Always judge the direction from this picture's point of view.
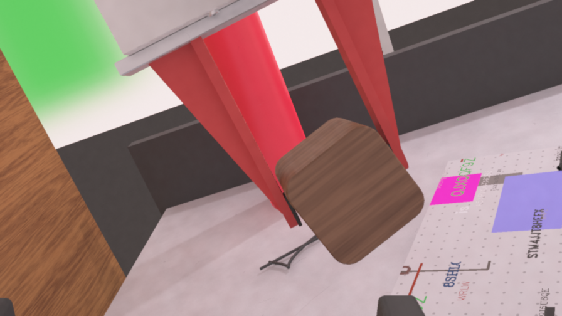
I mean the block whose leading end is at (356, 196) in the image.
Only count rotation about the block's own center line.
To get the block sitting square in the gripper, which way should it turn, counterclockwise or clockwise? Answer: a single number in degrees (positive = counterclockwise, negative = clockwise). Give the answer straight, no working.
-11
